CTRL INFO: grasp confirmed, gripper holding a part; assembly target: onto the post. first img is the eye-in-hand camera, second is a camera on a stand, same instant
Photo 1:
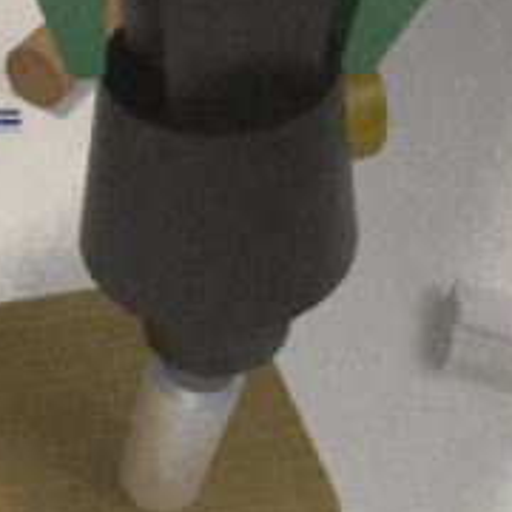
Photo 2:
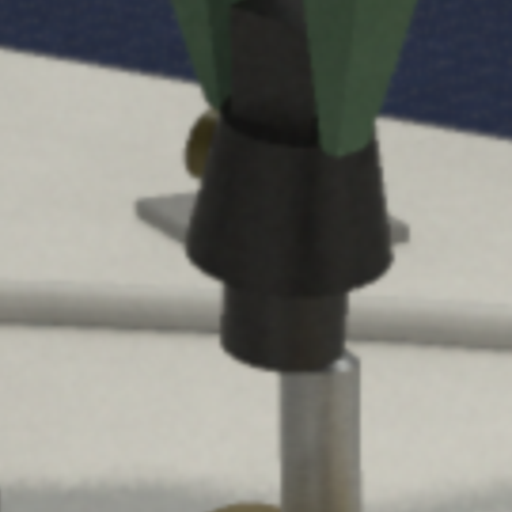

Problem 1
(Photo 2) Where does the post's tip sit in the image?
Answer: [319, 353]
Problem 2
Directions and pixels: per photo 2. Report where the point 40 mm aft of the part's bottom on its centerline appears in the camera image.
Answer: [300, 72]
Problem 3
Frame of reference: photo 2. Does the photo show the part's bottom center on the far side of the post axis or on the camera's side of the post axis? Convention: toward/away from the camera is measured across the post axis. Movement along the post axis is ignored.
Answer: camera's side
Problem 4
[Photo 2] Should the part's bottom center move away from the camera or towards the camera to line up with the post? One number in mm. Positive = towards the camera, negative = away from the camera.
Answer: -1
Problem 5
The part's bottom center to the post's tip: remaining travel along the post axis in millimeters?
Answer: 2 mm
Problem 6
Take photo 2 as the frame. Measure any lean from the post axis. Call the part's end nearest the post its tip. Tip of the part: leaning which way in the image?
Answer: Left
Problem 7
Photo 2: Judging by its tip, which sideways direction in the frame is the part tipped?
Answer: Left
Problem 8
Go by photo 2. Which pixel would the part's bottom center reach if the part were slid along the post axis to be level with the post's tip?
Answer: [282, 357]
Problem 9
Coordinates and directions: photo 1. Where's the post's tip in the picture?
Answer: [198, 361]
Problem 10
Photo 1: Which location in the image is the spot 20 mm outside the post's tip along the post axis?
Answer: [239, 241]
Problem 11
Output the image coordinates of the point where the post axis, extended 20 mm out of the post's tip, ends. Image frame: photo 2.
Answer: [317, 210]
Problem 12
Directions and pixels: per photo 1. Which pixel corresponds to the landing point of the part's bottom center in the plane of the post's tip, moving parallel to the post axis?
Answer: [212, 328]
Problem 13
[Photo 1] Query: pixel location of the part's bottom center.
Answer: [215, 318]
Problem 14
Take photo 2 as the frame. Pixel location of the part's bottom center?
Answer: [282, 344]
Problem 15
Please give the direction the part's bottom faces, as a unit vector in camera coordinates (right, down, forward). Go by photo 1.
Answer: [0.08, 0.61, 0.79]
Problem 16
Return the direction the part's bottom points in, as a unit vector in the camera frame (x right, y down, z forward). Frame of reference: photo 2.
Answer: [-0.05, 0.88, 0.48]
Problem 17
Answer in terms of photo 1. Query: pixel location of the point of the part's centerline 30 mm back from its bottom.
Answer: [218, 97]
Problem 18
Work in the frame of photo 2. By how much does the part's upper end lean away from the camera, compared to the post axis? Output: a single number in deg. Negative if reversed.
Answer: -11
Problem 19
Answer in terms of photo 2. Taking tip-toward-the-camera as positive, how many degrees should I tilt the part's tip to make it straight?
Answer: 11 degrees
